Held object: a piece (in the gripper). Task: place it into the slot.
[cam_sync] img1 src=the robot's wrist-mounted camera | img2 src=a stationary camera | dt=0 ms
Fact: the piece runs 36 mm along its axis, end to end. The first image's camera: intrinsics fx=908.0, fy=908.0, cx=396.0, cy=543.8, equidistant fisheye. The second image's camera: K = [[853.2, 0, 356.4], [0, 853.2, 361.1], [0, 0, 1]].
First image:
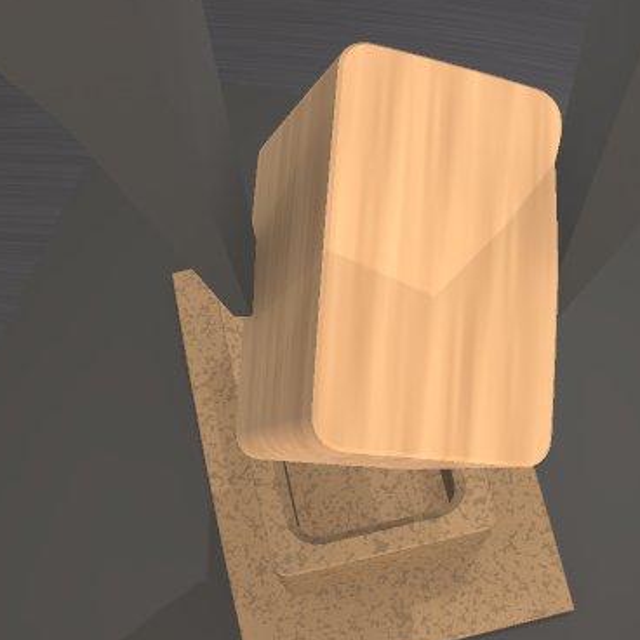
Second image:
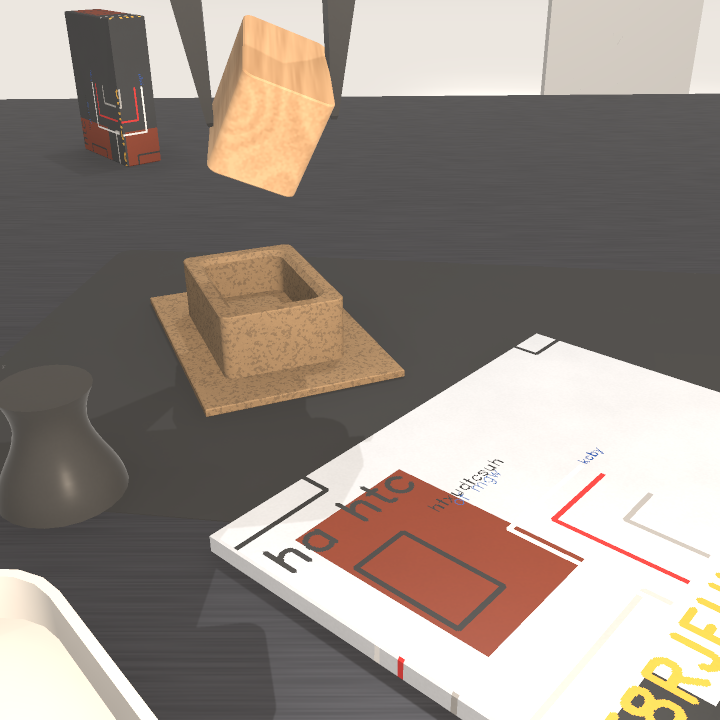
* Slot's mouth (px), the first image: [351, 401]
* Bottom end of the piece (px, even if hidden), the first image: [343, 302]
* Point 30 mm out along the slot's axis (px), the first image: [346, 340]
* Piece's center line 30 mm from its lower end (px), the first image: [428, 260]
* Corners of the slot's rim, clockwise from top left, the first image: [250, 310], [399, 278], [461, 502], [299, 539]
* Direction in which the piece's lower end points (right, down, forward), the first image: [-0.40, -0.07, 0.91]
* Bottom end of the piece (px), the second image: [251, 149]
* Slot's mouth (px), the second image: [258, 277]
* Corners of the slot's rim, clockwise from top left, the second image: [201, 261], [279, 250], [322, 294], [234, 309]
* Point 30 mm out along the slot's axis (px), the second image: [253, 201]
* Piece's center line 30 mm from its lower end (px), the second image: [281, 73]
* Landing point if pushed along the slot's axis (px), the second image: [259, 279]
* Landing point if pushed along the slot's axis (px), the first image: [352, 414]
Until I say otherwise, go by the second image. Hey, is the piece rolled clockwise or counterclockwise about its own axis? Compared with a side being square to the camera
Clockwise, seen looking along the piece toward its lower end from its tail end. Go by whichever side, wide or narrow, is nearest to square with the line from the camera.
Counterclockwise
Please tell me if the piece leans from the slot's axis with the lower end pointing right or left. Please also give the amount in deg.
Left, 23 deg
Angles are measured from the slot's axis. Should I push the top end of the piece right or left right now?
Left
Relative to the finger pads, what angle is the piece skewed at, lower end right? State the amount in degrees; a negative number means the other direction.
-24
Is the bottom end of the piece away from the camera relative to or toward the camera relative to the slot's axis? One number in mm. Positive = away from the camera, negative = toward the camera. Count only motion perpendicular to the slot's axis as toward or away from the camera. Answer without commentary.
-3
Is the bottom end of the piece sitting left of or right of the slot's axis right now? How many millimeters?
0 mm
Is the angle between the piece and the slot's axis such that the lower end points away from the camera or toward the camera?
Away
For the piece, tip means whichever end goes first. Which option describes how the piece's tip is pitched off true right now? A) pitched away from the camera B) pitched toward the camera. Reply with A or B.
A
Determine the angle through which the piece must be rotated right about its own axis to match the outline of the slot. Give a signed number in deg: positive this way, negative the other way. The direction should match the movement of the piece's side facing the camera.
+14
